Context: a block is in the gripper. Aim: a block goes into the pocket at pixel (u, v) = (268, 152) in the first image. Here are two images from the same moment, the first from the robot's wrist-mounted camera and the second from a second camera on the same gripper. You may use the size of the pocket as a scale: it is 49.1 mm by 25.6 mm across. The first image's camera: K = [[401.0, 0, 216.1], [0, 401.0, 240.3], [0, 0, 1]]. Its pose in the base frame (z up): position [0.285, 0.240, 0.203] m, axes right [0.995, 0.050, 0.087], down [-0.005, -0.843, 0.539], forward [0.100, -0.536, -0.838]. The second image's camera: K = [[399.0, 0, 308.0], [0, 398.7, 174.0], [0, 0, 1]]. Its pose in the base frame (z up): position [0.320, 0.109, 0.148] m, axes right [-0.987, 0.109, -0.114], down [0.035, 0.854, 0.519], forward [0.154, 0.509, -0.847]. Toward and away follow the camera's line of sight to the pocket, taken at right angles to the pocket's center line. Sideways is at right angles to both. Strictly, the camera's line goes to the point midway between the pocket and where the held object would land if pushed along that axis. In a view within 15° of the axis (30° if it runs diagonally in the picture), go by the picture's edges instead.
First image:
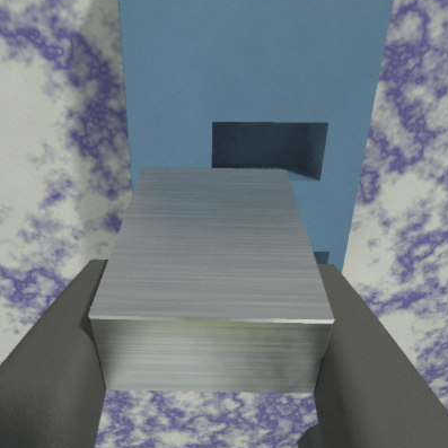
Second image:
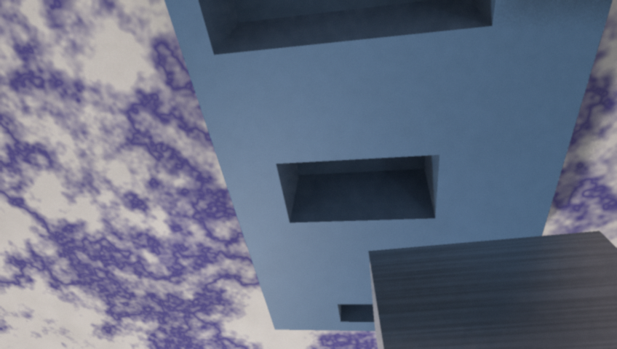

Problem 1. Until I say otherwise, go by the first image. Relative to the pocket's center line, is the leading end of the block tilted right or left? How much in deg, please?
9° right
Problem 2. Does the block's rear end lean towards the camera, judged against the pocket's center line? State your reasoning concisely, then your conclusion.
Leading end at [214, 198]
50 mm back along its center line: [212, 300]
If it were straight, that would be at [232, 274]
The difference has a component of 16.2 px away from the camera
At about 3.64 px/mm, that's 16.2 / 3.64 = 4.5 mm
Its rear end leans asin(4.5 / 50) = 5° that way, so its leading end points towards the camera
=> no
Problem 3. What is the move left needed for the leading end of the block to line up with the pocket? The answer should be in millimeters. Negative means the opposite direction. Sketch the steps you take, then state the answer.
Leading end at [214, 198], pocket at [268, 152]
Gap along the axis ≈ 39.7 mm
Pushed straight in, it lands at [206, 166]
Its miss has a component of 61.6 px left
Scale that way ≈ 2.35 px/mm
Offset = 61.6 / 2.35 = 26.2 mm
=> -26.2
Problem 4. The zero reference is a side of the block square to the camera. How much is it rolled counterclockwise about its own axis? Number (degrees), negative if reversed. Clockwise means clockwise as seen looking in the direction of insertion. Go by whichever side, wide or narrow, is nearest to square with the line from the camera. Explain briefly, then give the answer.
Across its leading end, its midline runs from [147, 197] to [280, 200]
Square to the camera, that would run from [147, 197] to [280, 200]
So it's rolled about 0°
=> 0
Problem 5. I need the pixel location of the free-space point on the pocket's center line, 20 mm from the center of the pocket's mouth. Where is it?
[279, 165]
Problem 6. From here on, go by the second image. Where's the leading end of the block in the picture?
[476, 281]
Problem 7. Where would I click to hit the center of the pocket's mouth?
[357, 191]
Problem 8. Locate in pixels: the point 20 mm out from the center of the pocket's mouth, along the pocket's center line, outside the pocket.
[357, 237]
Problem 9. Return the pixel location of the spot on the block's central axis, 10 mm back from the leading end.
[493, 316]
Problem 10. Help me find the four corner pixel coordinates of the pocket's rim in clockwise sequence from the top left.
[276, 163], [439, 154], [435, 218], [289, 222]
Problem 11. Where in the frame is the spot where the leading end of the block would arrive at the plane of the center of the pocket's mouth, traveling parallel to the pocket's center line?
[446, 173]
